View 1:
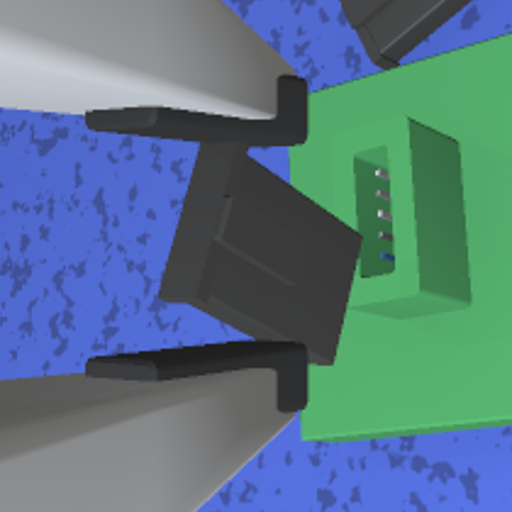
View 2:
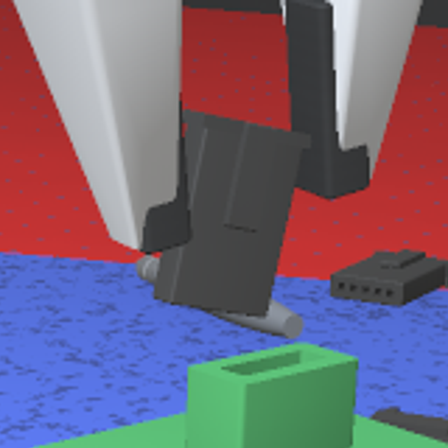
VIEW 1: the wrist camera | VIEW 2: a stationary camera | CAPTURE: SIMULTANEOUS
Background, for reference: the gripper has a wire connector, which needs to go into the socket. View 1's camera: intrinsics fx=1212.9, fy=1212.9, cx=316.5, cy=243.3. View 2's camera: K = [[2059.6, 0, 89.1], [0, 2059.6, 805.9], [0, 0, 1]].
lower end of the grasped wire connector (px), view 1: (333, 299)
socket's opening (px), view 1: (373, 211)
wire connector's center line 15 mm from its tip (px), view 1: (263, 256)
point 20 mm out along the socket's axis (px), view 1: (287, 182)
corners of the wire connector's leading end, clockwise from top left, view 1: (331, 236), (364, 235), (334, 366), (300, 364)
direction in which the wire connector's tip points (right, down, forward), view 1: [0.57, 0.38, 0.73]
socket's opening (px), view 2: (274, 362)
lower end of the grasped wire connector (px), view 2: (209, 308)
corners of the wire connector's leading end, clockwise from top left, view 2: (150, 298), (247, 312), (267, 319), (170, 304)
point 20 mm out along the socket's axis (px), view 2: (281, 232)
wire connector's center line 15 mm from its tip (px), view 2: (230, 207)
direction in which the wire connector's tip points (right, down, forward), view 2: [-0.19, 0.93, 0.32]
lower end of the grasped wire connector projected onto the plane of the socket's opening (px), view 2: (206, 376)
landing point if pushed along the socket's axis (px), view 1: (376, 309)

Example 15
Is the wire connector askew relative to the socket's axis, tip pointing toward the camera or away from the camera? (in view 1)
toward

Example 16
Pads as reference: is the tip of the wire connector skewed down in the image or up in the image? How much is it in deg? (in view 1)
22 degrees down

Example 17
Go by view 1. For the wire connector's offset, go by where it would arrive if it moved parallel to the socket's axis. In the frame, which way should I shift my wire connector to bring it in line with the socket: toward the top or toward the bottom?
top

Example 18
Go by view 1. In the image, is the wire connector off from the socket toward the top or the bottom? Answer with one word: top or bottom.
bottom

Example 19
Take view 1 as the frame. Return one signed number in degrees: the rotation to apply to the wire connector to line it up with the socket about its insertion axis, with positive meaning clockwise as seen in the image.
-10

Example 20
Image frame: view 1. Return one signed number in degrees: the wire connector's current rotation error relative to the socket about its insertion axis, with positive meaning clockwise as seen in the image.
10

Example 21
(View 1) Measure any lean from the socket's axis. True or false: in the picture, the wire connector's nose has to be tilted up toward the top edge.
True

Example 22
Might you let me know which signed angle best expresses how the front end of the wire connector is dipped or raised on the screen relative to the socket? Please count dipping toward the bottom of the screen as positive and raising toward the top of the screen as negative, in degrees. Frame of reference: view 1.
+12°

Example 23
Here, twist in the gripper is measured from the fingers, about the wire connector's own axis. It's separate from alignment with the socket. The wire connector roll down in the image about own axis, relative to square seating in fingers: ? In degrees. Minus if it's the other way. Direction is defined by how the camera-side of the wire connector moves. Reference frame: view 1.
-1

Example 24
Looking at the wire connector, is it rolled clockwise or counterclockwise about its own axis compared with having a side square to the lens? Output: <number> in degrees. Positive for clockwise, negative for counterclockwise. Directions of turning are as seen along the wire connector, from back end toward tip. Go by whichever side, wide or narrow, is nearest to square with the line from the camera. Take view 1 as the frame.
-24

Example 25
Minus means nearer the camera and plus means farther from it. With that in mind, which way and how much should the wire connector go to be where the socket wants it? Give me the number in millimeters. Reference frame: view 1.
+4.8 mm

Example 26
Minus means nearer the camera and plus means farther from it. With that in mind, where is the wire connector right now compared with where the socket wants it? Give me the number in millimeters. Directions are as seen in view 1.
-4.8 mm

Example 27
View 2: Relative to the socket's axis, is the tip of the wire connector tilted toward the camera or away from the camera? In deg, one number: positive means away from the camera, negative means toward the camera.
-9

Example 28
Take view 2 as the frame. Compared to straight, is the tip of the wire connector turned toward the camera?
Yes
